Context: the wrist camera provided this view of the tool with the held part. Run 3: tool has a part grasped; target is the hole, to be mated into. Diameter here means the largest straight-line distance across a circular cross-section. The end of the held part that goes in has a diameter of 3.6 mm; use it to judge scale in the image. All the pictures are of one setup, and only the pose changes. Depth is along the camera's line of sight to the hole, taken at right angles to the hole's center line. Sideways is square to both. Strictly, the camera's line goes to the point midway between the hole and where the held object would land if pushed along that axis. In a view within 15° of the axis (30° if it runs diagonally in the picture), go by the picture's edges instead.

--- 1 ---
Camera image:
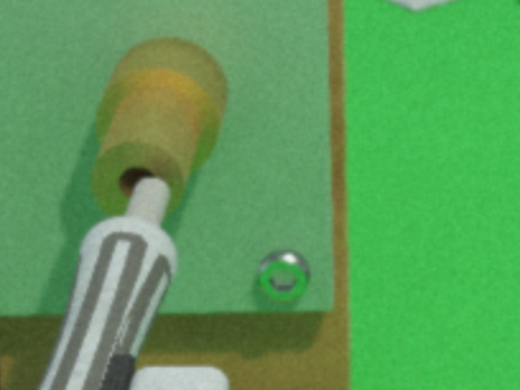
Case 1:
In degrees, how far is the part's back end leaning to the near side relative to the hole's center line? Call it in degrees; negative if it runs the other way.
-2.0
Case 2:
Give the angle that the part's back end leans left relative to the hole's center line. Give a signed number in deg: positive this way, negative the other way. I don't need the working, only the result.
0.9
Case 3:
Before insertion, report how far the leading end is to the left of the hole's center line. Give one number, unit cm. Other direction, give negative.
-0.17
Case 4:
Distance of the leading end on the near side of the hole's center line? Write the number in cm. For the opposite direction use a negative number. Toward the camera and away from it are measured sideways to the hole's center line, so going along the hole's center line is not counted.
0.06
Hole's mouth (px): [137, 183]
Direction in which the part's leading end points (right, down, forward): [0.00, -0.29, 0.96]

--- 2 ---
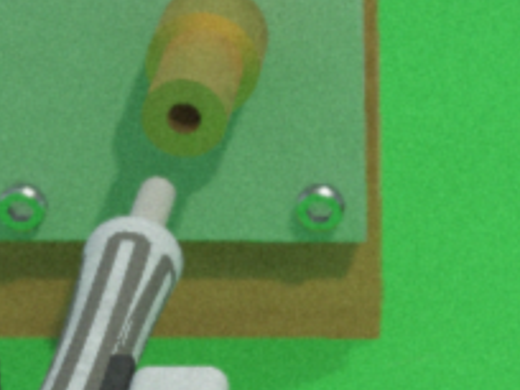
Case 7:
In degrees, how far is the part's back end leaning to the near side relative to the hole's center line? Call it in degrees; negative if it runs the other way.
-0.2
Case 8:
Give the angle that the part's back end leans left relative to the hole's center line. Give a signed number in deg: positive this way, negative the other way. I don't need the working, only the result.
0.4
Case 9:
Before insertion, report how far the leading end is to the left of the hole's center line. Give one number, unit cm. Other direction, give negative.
0.00
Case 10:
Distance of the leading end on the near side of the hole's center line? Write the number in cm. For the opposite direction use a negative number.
0.00
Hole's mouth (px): [183, 118]
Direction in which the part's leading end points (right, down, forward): [0.01, -0.29, 0.96]

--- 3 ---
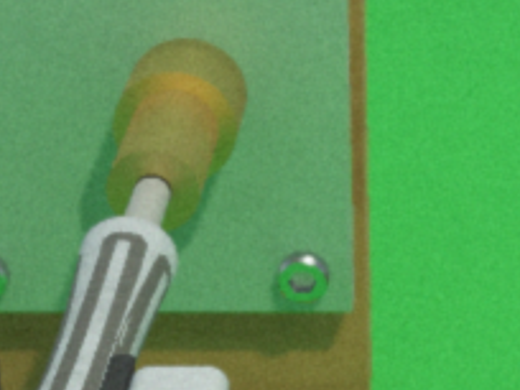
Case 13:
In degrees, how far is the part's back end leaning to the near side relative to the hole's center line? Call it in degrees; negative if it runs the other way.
0.0
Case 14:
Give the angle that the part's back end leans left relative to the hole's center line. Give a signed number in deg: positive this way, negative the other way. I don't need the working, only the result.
0.0
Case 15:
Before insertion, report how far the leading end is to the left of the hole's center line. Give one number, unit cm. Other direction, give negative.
0.00
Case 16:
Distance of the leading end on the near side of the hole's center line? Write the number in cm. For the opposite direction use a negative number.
0.00
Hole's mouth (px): [152, 191]
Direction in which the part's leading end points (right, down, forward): [0.00, -0.29, 0.96]
